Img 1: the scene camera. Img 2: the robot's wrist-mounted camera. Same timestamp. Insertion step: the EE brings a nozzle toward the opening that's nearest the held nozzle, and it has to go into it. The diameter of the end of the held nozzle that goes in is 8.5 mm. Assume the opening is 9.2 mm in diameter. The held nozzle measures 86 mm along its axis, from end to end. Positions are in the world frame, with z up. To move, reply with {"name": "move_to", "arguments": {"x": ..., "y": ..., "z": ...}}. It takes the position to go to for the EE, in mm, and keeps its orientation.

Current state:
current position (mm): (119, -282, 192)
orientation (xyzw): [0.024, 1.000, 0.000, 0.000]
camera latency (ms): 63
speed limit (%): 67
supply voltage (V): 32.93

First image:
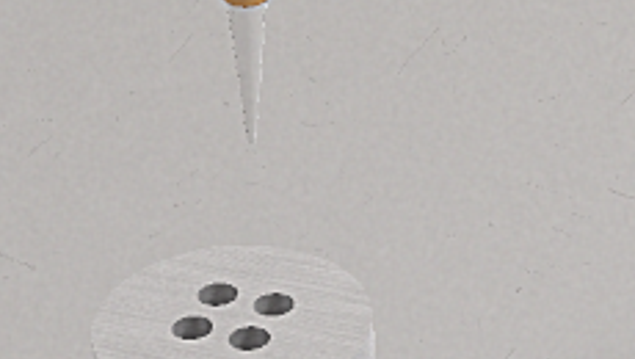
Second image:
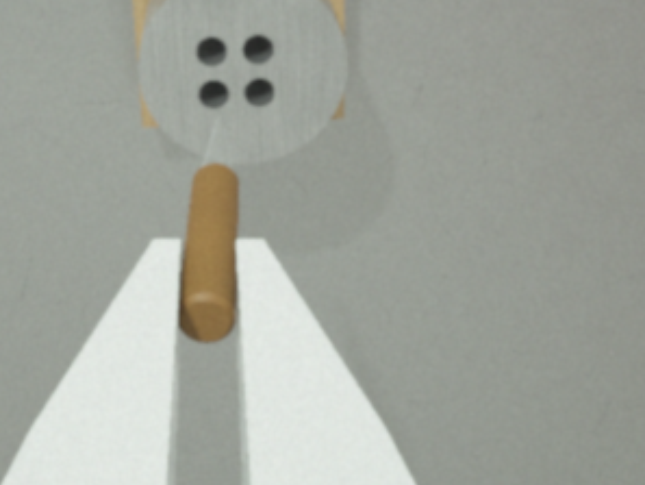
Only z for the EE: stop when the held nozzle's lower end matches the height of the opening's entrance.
{"name": "move_to", "arguments": {"x": 119, "y": -282, "z": 149}}
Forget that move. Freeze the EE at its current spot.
{"name": "move_to", "arguments": {"x": 119, "y": -282, "z": 192}}
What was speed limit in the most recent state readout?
67%
